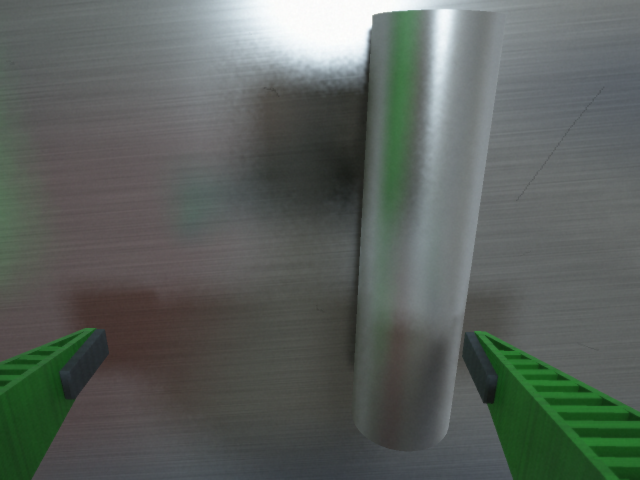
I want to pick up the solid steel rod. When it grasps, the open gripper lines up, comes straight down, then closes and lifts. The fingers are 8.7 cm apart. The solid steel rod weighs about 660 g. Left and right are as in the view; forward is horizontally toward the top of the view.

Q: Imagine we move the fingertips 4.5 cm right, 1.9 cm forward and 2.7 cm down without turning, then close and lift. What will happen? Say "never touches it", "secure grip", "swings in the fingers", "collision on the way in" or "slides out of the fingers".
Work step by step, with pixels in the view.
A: Open fingertips: (295, 232) and (604, 233)
Their height above the table: 1.1 cm
Way in: clear.
The fingers overlap it by 1.9 cm from their tips.
Width at the pads: 3.0 cm
Once gripped, the pads press on it head-on.
Weight: about 660 g
Center of mass: (415, 245), 0.2 cm horizontally from the middle of where it's gripped
The pads can hold that.
Answer: secure grip

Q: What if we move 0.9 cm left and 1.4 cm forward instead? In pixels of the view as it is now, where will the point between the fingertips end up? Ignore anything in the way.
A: (246, 288)

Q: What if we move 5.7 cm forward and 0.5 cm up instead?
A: (275, 103)
